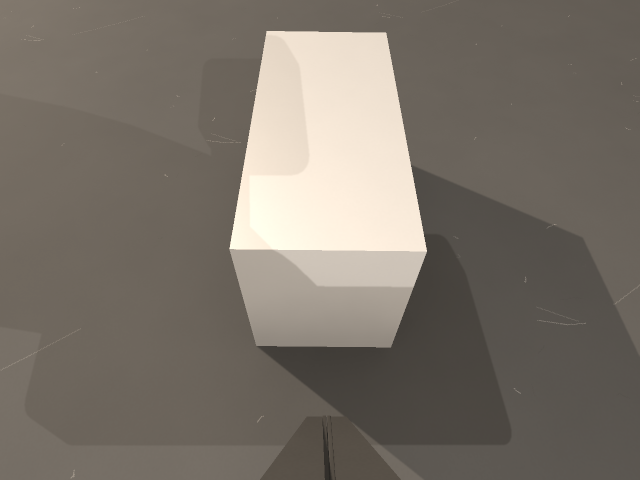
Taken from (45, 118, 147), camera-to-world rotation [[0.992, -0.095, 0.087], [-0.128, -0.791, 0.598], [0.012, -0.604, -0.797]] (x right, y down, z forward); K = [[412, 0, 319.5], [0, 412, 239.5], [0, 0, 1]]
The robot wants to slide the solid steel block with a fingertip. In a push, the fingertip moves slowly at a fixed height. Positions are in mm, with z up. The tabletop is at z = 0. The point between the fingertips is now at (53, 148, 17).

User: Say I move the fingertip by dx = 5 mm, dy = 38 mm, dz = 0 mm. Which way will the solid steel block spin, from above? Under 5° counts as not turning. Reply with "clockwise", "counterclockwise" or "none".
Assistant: none

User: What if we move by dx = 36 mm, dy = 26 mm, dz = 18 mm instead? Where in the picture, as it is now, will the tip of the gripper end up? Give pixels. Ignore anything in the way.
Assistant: (433, 301)

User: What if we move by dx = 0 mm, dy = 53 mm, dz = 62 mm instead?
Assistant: (303, 137)

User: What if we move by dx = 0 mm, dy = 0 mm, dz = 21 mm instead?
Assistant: (328, 400)
